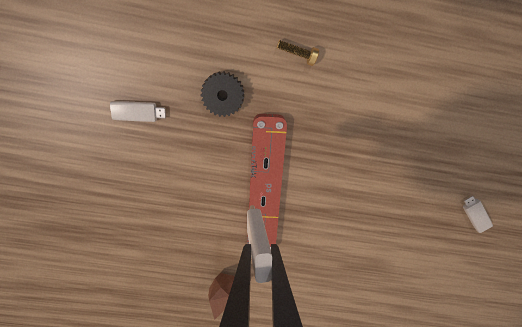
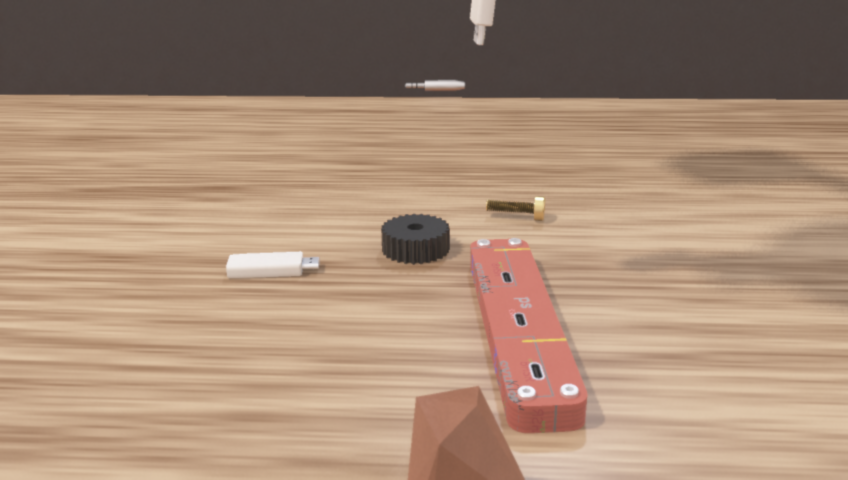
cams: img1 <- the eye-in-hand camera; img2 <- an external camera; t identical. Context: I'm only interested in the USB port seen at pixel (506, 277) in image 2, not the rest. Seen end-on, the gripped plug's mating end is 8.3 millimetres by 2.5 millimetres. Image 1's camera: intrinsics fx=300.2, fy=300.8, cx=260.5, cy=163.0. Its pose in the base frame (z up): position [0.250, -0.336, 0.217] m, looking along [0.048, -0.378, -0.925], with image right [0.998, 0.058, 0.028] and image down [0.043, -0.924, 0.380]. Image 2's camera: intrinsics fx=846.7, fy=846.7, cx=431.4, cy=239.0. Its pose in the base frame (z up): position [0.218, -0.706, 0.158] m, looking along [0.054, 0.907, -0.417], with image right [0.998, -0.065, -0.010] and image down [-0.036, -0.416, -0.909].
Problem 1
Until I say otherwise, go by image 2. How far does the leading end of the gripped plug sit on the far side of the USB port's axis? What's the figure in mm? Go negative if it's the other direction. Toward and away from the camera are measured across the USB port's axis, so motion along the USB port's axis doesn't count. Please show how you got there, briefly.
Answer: Image 2: tip at x=478, y=42, USB port at x=506, y=277
Image 1: tip at x=252, y=212, USB port at x=265, y=163
Let g be the gap along the axis, d the offset away from image 2's camera, and s the offset to the right in image 2
s ≈ -12.2 mm
In image 2 it looks 81.7 mm out along the axis: 0.89 g + 0.46 d + 0.01 s = 81.7
In image 1 it looks 21.9 mm out along the axis: 0.38 g - 0.88 d + 0.28 s = 21.9
Solving: g = 87.3 mm, d = 8.9 mm
So: 8.9
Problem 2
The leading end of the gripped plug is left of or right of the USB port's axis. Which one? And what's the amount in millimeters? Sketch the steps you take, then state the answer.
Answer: Tip at x=478, y=42, USB port at x=506, y=277
Gap along the axis ≈ 87.2 mm
Pushed straight in, it lands at x=475, y=266
Its miss has a component of 31.5 px left
Scale that way ≈ 2.59 px/mm
Offset = 31.5 / 2.59 = 12.2 mm
So: left, 12.2 mm
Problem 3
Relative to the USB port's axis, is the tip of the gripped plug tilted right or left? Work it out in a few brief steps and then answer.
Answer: Tip at x=478, y=42
10 mm back along its center line: x=481, y=13
If it were straight, that would be at x=478, y=13
The difference has a component of 3.0 px right
At about 2.9 px/mm, that's 3.0 / 2.9 = 1.0 mm
Its rear end leans asin(1.0 / 10) = 6° that way, so its tip points left
So: left
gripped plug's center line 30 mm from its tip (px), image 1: x=260, y=255
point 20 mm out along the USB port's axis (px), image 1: x=267, y=174
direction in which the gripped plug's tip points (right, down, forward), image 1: [-0.13, -0.37, 0.92]
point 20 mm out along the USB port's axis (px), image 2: x=508, y=229
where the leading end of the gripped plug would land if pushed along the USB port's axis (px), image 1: x=252, y=149
